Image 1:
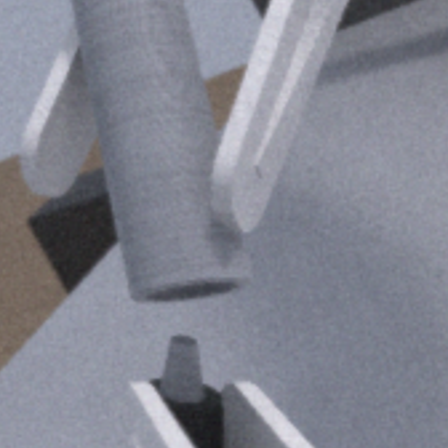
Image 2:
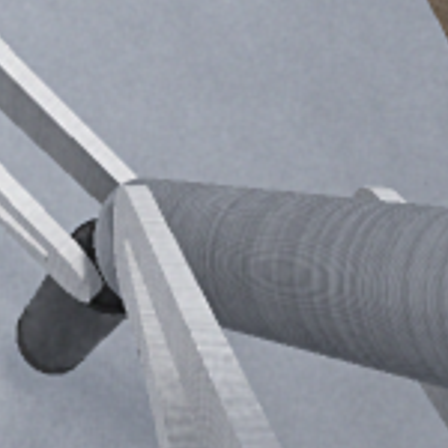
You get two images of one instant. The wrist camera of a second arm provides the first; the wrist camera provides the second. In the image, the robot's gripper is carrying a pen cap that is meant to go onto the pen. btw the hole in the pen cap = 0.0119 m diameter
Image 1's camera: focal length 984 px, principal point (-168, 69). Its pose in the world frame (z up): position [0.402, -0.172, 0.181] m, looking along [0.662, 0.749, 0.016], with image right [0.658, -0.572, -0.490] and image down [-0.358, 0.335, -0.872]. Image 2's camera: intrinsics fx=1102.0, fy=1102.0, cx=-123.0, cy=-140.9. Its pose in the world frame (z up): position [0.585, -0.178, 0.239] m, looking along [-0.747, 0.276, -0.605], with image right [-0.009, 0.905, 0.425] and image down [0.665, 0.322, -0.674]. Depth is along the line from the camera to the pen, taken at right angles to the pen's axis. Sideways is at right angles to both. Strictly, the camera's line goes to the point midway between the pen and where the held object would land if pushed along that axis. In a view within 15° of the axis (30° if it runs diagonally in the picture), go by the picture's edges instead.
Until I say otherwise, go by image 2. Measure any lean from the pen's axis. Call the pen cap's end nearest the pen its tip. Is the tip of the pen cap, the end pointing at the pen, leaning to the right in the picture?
No
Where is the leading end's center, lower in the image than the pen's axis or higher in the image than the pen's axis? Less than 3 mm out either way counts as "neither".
neither
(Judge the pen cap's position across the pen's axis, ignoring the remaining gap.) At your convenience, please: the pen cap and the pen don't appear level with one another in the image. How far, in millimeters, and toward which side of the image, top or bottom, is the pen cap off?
Toward the bottom, 2.1 mm
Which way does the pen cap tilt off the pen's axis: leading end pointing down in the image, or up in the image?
up
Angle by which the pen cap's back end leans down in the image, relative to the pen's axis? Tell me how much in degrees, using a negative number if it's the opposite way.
18
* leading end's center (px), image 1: (191, 291)
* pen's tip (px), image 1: (183, 340)
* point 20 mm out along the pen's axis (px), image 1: (189, 191)
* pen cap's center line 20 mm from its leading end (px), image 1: (159, 150)
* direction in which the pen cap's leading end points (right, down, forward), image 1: [0.08, 0.91, -0.40]
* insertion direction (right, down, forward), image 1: [0.00, 0.99, 0.11]
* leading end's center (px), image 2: (144, 240)
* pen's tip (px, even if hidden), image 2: (133, 235)
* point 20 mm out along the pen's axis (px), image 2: (165, 195)
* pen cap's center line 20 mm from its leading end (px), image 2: (251, 260)
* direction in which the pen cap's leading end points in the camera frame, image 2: [-0.39, 0.20, 0.90]
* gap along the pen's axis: 6.0 mm
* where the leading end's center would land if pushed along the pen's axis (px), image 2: (135, 250)
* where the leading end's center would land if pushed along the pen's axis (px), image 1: (189, 335)
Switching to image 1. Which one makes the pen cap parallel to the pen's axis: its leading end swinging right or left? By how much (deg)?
left, 14°
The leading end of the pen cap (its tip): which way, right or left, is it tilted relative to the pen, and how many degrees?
Right, 14°
